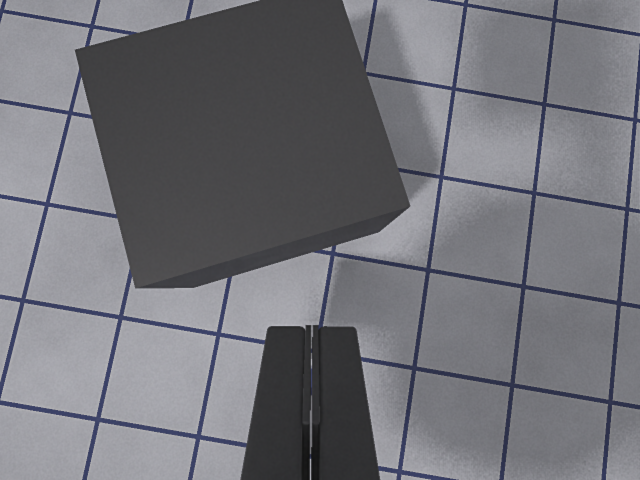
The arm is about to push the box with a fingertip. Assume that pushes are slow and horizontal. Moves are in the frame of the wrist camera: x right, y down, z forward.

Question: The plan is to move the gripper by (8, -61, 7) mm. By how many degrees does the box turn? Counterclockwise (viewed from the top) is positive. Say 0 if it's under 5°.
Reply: 36

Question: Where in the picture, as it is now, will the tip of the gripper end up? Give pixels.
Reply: (342, 128)

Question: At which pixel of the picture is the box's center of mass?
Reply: (253, 157)

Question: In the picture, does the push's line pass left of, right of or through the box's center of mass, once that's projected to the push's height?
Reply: Right of it

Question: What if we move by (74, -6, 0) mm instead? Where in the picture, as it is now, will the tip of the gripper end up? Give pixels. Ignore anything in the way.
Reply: (598, 333)

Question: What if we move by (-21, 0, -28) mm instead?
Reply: (197, 399)

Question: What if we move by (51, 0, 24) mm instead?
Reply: (475, 336)

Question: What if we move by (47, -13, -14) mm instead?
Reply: (518, 318)
